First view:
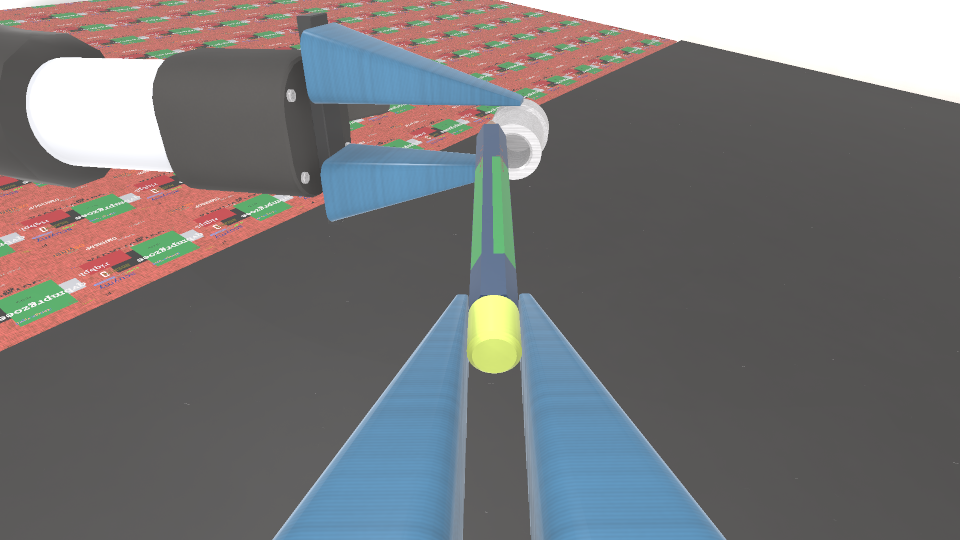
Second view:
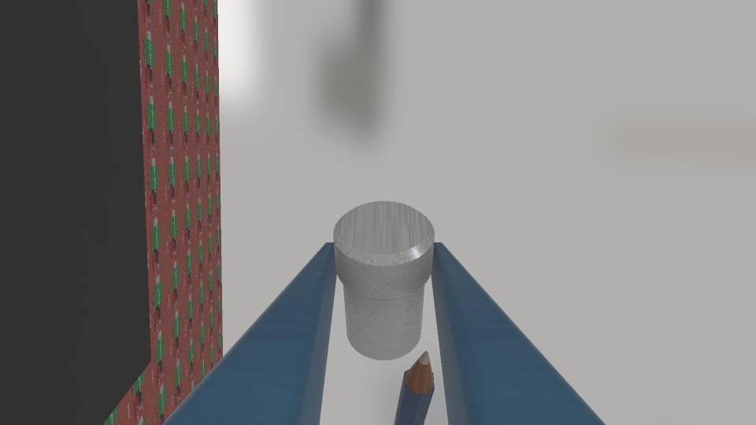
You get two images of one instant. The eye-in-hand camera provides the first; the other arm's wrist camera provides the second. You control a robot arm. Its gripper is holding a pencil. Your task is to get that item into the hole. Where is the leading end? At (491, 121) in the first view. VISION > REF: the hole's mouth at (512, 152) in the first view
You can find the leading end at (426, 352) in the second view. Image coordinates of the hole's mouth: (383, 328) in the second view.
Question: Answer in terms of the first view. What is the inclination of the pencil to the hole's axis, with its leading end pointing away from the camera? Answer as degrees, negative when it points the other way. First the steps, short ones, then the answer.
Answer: If it were straight, the pencil would be seen about 16° from end-on
It's seen about 18° from end-on
Its rear end leans 18 - 16 = 2° farther from the camera, so its leading end points closer to the camera
=> -2
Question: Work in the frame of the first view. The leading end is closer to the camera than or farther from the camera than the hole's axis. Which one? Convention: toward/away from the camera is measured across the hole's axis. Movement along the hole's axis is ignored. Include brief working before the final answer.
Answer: The first view: leading end at (491, 121), hole at (512, 152)
The second view: leading end at (426, 352), hole at (383, 328)
Let g be the gap along the axis, d the offset away from the first view's camera, and s the offset to the right in the first view
s ≈ -11.5 mm
In the first view it looks -8.5 mm out along the axis: 0.31 g + 0.95 d + 0.08 s = -8.5
In the second view it looks 6.3 mm out along the axis: 0.64 g + 0.27 d - 0.72 s = 6.3
Solving: g = 0.3 mm, d = -8.1 mm
=> closer
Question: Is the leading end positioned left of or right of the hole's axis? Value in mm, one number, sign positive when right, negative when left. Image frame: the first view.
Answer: -11.5
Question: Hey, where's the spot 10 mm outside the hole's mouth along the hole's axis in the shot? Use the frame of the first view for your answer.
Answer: (510, 161)
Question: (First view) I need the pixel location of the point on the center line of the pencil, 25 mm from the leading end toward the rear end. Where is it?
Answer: (491, 145)
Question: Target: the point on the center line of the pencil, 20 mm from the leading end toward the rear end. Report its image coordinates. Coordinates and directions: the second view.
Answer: (417, 387)
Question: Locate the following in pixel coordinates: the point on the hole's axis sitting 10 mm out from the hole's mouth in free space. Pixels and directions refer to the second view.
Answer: (383, 351)
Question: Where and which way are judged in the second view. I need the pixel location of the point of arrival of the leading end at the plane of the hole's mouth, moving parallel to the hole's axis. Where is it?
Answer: (426, 352)
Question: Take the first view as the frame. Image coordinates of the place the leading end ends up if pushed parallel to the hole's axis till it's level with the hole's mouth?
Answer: (491, 121)
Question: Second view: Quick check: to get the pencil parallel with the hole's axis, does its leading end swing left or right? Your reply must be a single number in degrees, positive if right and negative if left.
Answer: -4
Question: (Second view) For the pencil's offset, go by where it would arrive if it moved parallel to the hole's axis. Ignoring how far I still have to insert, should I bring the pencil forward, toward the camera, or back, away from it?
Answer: I should bring it back.
